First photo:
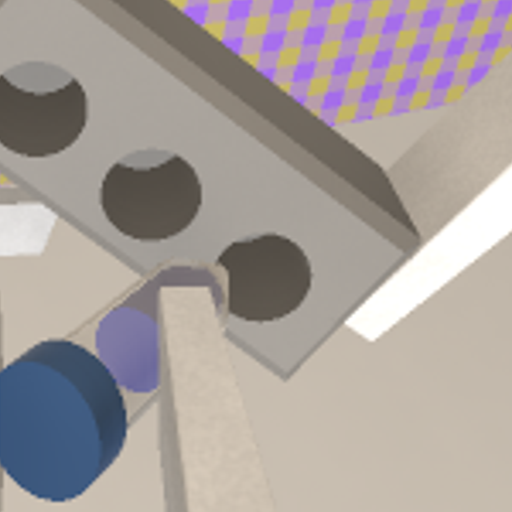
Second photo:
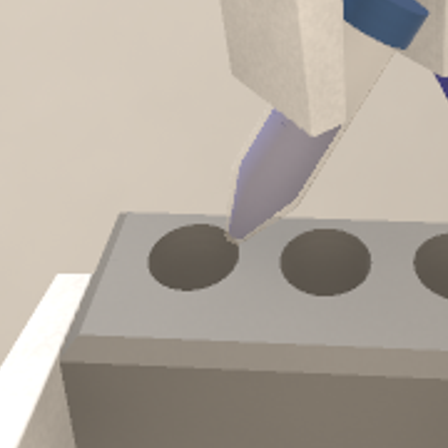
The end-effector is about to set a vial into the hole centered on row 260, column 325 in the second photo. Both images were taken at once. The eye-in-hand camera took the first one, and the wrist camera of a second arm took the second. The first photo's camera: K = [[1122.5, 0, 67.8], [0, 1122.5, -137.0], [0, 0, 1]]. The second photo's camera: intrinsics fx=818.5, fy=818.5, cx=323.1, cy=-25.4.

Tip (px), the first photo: (218, 274)
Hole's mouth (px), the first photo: (151, 195)
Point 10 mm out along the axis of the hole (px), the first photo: (157, 237)
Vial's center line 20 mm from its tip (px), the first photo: (149, 334)
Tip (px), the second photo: (232, 237)
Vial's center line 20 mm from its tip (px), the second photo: (300, 128)
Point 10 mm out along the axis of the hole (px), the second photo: (325, 205)
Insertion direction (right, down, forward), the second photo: [0.01, 0.91, 0.42]
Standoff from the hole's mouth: 0.0009 m
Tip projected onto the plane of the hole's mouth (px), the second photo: (233, 242)
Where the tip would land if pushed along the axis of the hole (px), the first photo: (217, 270)
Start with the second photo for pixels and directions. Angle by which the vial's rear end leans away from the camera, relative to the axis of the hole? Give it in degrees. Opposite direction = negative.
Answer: 8.4
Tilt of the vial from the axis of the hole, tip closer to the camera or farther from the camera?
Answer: Closer
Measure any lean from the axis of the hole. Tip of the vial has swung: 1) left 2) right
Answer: 1
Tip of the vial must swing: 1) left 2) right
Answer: 2
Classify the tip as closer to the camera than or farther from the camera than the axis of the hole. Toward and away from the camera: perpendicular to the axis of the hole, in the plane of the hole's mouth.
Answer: Farther
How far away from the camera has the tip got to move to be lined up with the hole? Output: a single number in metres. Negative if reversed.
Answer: -0.0048
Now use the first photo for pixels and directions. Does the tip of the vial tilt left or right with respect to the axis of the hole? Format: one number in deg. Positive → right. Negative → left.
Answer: 28.1
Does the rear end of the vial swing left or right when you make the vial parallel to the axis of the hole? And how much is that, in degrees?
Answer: 28.1 degrees right
